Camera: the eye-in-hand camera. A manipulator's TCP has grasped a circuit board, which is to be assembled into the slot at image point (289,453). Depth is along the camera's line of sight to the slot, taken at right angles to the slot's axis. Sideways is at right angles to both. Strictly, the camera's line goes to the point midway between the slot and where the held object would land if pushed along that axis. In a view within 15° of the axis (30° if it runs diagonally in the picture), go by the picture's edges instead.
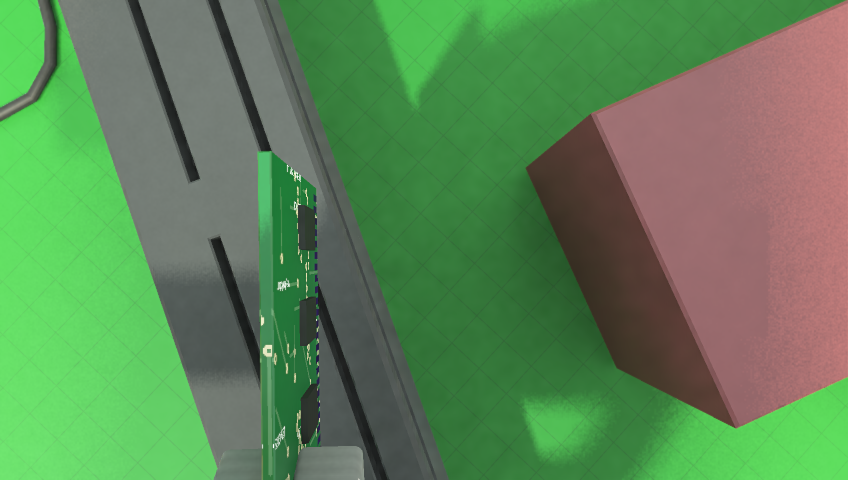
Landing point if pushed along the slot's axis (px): [321, 420]
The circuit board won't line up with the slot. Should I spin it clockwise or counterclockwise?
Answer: Spin it 19° counterclockwise.
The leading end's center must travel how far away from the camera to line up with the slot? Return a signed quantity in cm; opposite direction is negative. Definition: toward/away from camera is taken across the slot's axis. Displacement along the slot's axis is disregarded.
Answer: +0.8
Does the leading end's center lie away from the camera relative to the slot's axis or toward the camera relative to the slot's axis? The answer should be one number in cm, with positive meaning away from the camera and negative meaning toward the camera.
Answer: -0.8
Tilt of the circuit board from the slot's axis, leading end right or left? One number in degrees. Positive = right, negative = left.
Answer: -1
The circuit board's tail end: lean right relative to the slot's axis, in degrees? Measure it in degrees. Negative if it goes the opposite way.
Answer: +1
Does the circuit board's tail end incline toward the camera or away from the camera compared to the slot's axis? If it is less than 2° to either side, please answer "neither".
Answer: neither
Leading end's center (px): [315, 429]
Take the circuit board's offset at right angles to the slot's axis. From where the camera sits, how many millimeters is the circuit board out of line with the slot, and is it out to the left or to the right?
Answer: 2 mm, to the right
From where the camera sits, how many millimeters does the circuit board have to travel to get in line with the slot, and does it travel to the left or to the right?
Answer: 2 mm, to the left
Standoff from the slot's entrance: 0.7 cm
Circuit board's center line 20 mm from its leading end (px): [296, 467]
